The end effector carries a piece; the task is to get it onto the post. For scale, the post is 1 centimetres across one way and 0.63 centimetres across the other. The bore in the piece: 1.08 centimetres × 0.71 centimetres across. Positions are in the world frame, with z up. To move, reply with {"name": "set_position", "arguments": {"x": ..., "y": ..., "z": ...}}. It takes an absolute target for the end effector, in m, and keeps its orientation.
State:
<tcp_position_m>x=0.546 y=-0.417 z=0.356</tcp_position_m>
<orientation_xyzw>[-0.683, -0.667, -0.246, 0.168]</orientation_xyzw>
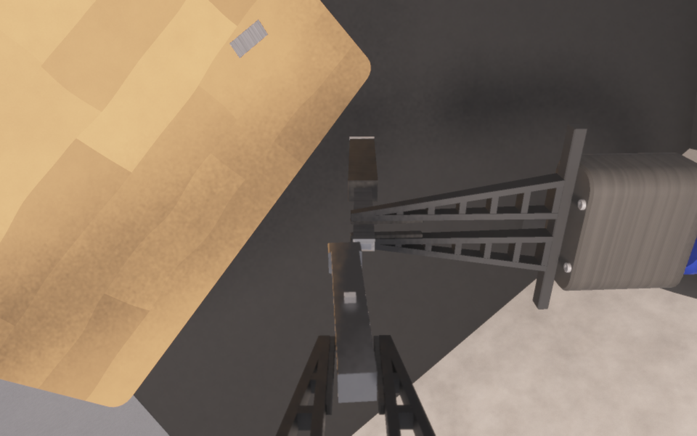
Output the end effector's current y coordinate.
-0.417

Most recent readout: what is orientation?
[-0.683, -0.667, -0.246, 0.168]
